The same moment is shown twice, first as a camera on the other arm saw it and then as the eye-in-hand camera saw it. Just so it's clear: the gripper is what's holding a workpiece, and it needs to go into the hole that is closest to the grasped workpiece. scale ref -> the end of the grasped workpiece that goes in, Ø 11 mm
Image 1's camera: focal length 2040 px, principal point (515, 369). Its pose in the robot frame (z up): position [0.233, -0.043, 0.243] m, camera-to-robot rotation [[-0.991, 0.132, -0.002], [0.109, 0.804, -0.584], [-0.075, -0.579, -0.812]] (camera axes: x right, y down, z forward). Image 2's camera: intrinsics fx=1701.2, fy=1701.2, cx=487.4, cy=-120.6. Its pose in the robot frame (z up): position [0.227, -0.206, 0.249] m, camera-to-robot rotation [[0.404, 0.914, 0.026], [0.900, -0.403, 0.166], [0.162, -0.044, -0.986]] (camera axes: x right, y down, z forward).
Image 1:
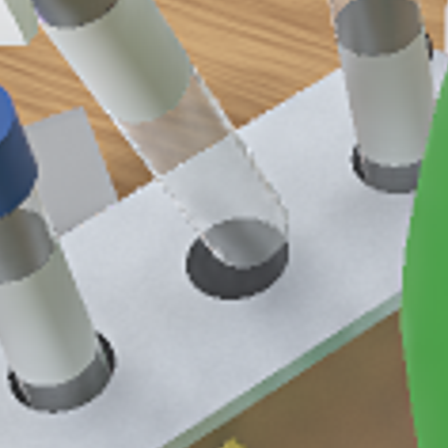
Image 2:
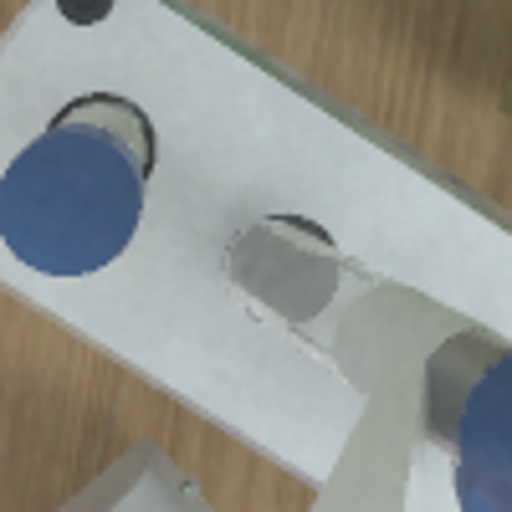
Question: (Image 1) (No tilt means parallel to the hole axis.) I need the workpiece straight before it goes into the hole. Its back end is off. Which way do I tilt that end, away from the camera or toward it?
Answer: Away from the camera.
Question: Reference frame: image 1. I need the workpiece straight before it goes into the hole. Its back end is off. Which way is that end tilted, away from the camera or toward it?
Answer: Toward the camera.
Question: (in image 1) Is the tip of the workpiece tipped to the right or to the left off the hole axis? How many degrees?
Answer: 10° right
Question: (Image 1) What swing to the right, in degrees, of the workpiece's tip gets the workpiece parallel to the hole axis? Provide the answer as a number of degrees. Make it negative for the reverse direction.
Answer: -10
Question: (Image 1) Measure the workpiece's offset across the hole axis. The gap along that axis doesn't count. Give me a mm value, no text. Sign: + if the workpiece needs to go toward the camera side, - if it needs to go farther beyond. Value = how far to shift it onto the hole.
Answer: 1.4
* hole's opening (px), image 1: (237, 258)
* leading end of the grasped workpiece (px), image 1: (249, 231)
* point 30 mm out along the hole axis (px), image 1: (190, 99)
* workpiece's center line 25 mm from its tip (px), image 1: (188, 142)
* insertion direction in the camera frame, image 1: [0.08, 0.58, 0.81]
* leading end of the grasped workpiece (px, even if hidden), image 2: (264, 264)
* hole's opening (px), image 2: (284, 270)
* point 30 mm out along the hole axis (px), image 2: (297, 322)
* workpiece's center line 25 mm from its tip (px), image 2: (334, 307)
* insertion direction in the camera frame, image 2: [-0.16, 0.04, 0.99]
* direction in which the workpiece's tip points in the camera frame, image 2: [-0.42, 0.02, 0.91]
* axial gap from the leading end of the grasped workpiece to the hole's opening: 2.9 mm
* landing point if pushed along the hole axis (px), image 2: (263, 260)
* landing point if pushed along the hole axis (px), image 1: (253, 245)
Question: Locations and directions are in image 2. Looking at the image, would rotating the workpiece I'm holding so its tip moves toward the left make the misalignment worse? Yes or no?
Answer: Yes
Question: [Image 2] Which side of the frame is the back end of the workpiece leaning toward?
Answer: Right
